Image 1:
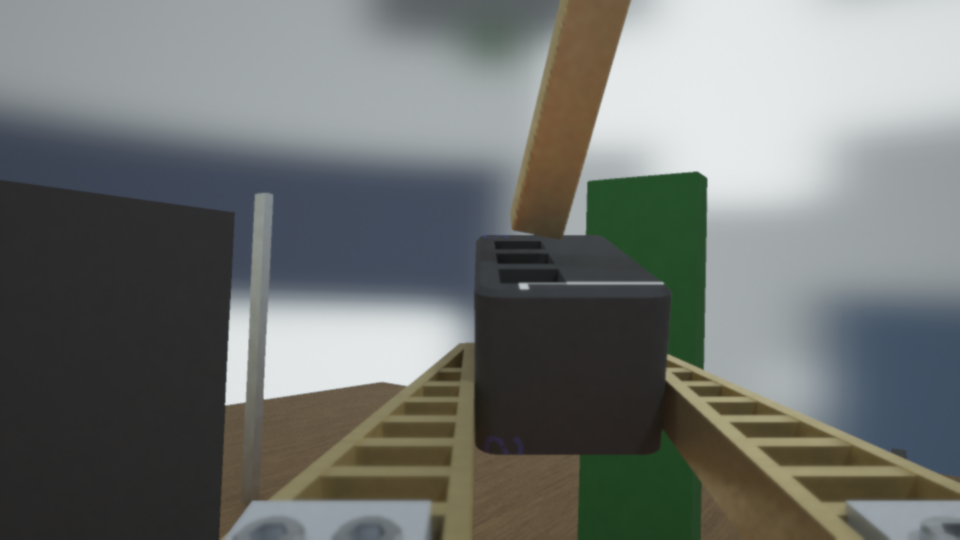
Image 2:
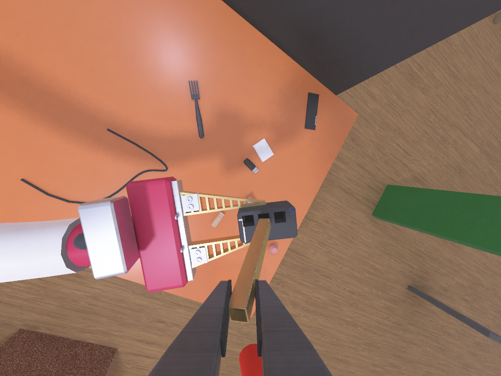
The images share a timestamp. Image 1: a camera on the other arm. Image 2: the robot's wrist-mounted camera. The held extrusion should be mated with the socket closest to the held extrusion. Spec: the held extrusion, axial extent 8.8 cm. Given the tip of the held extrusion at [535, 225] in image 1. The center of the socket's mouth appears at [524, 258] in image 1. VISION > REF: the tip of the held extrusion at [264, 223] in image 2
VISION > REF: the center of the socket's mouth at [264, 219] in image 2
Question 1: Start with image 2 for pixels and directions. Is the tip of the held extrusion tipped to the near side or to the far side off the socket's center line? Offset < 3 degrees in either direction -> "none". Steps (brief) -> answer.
Tip at [264, 223]
50 mm back along its center line: [253, 260]
If it were straight, that would be at [270, 246]
The difference has a component of 11.4 px to the far side
At about 1.43 px/mm, that's 11.4 / 1.43 = 8.0 mm
Its back end leans asin(8.0 / 50) = 9° that way, so its tip points to the near side
=> Near side
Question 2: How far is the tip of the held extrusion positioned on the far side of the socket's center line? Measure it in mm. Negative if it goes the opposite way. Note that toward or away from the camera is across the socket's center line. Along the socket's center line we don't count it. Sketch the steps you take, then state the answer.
Image 2: tip at [264, 223], socket at [264, 219]
Image 1: tip at [535, 225], socket at [524, 258]
Let g be the gap along the axis, d the offset away from image 2's camera, and s the offset to the right in image 2
s ≈ -0.3 mm
In image 2 it looks 3.9 mm out along the axis: 0.29 g + 0.96 d = 3.9
In image 1 it looks 6.6 mm out along the axis: 0.98 g + 0.04 d + 0.19 s = 6.6
Solving: g = 6.7 mm, d = 2.0 mm
=> 2.0
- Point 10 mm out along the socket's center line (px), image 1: [525, 208]
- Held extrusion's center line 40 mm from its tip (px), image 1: [593, 5]
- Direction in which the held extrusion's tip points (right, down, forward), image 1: [-0.20, 0.87, 0.45]
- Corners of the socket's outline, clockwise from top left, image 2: [257, 214], [269, 212], [270, 223], [259, 225]
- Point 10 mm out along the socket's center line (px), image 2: [264, 222]
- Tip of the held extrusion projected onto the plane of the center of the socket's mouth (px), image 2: [264, 221]
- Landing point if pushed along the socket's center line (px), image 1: [534, 258]
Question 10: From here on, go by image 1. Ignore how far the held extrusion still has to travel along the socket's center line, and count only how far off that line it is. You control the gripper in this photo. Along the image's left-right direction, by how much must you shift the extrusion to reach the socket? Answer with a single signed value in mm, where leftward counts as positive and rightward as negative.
+2.1 mm
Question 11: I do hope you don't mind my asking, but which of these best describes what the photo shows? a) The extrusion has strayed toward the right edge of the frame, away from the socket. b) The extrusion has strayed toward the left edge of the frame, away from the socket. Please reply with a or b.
a
